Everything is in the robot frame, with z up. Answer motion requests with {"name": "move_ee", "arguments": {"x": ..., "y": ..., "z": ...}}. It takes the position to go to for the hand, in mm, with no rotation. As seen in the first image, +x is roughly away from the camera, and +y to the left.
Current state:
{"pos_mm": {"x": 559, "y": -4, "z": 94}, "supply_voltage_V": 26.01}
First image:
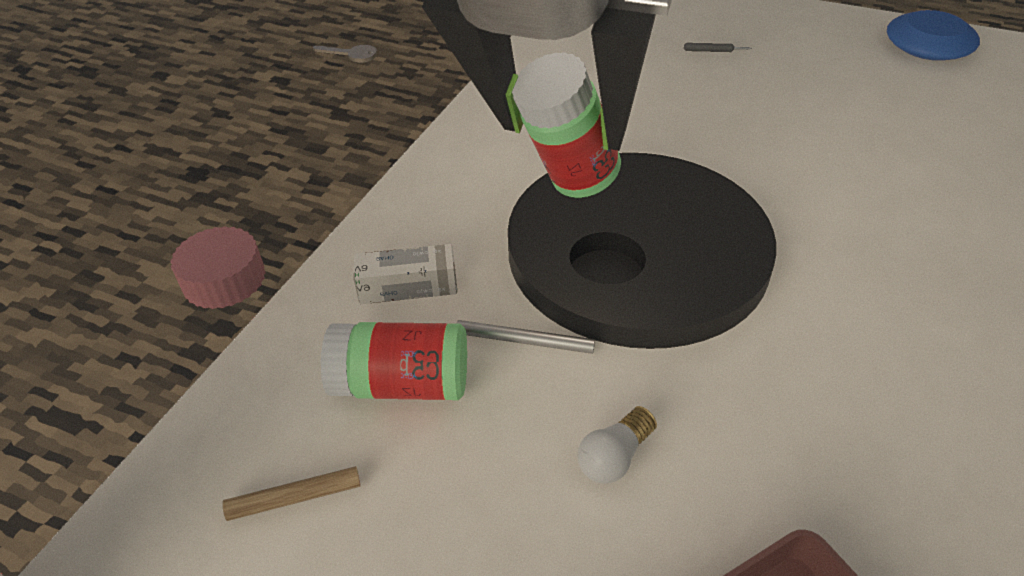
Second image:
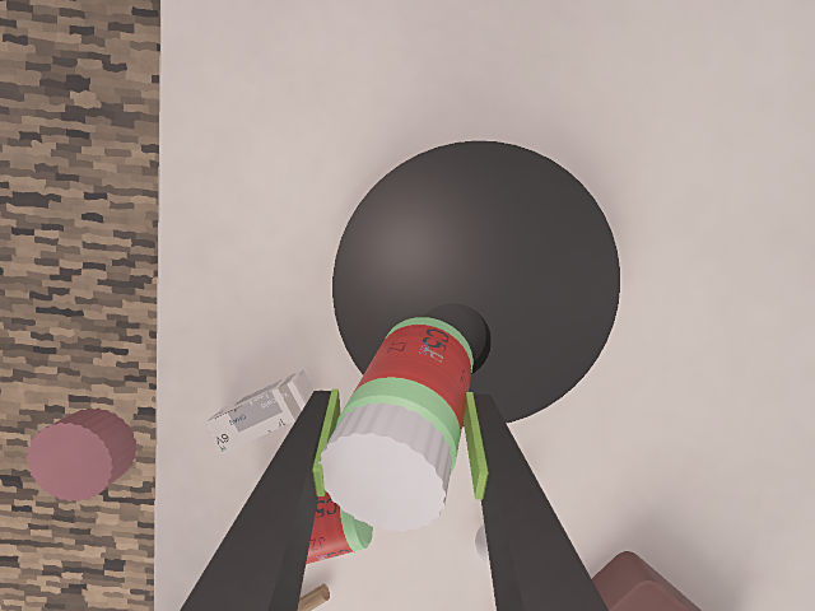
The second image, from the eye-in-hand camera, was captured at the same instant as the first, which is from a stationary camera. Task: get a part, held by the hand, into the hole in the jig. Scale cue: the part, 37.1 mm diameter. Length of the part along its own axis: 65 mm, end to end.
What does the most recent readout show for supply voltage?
26.01 V
